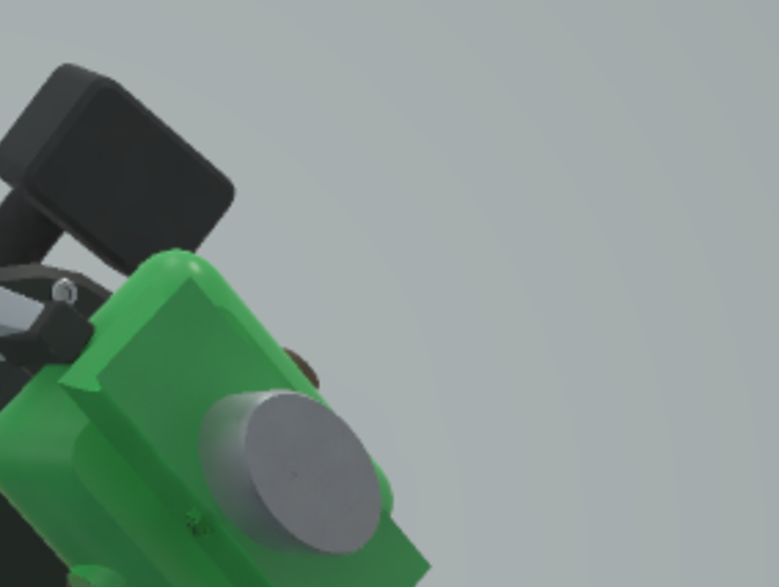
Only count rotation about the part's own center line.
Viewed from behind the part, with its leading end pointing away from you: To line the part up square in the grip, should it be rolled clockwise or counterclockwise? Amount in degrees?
clockwise, 10°

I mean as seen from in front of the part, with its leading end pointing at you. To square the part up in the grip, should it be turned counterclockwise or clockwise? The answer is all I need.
counterclockwise

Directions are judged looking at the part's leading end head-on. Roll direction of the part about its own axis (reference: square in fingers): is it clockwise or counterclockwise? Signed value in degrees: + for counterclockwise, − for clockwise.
-10
